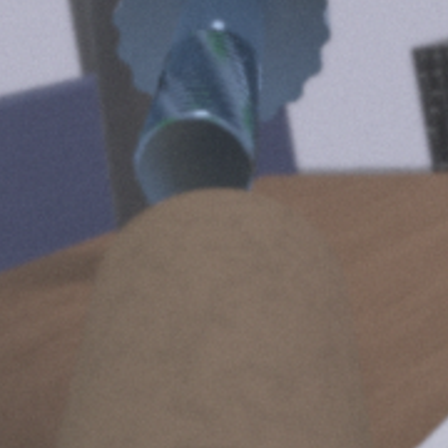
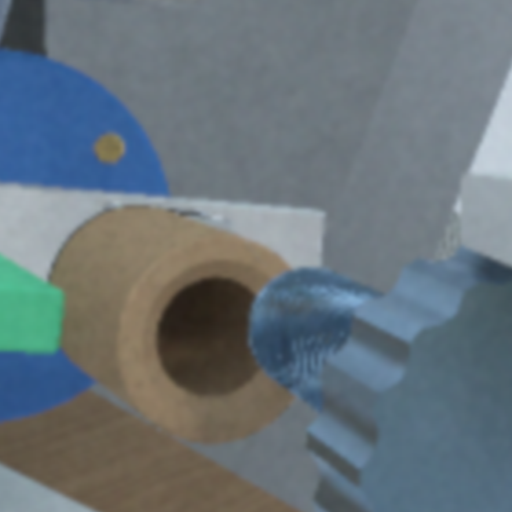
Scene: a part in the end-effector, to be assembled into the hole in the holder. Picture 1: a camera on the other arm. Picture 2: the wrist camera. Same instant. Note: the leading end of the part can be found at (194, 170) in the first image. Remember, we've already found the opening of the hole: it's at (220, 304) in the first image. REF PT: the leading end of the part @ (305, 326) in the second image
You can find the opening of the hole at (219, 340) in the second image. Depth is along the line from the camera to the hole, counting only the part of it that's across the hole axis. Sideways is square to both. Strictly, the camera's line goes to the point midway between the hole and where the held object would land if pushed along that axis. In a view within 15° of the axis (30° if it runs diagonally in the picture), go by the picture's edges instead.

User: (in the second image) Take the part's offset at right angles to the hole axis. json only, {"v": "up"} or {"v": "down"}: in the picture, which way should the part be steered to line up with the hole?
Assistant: {"v": "down"}
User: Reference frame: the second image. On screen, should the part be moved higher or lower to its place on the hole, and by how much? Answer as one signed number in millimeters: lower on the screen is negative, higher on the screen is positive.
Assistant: -4.9 mm
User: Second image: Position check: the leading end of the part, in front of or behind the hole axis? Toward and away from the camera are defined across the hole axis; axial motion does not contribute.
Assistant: behind
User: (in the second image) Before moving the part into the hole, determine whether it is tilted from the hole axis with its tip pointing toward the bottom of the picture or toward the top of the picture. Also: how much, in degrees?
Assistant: up, 2°
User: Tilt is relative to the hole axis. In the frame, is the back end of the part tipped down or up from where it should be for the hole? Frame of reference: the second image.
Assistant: down
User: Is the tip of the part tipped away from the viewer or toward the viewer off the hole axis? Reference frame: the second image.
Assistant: away
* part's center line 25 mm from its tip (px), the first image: (211, 81)
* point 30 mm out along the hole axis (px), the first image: (225, 154)
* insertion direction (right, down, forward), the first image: [0.00, 0.26, -0.96]
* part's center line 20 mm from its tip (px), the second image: (375, 366)
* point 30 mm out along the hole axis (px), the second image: (320, 393)
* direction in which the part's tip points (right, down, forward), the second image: [-0.29, 0.00, 0.96]
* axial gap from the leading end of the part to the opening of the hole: 17.0 mm
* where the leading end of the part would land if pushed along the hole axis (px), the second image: (249, 301)
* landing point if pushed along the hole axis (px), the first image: (186, 259)
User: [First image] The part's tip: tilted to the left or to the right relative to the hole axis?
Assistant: left
